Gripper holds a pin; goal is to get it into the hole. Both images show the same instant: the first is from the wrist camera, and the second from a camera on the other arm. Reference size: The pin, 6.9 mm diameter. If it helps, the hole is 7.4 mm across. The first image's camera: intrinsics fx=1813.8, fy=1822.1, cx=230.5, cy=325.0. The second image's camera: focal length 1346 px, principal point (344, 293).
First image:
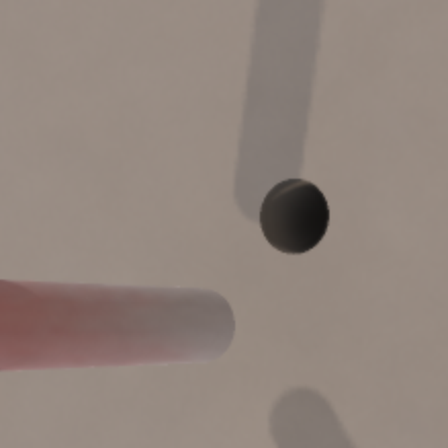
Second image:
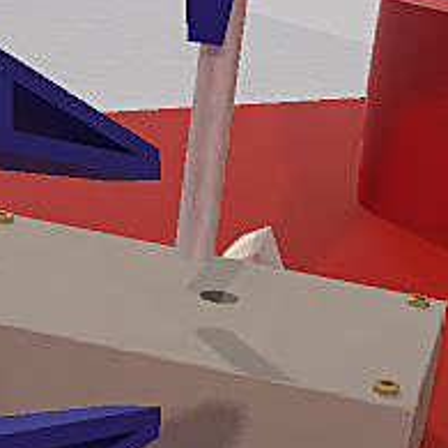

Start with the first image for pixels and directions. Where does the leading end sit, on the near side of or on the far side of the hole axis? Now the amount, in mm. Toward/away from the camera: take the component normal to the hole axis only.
Far side, 4.2 mm

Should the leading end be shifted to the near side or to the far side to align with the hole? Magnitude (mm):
Near side, 4.2 mm
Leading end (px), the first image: (201, 325)
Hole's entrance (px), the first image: (294, 216)
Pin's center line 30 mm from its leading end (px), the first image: (32, 325)
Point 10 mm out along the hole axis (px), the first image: (251, 210)
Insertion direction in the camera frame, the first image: [0.43, 0.00, 0.90]
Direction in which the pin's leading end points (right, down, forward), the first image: [0.43, 0.00, 0.90]
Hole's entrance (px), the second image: (219, 297)
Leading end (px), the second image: (193, 256)
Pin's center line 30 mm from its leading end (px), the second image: (215, 88)
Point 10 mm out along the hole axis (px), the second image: (226, 245)
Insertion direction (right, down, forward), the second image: [-0.15, 0.94, 0.31]
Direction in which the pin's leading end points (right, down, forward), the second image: [-0.15, 0.94, 0.31]
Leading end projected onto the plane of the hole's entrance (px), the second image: (186, 311)
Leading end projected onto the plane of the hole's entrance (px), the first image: (247, 325)
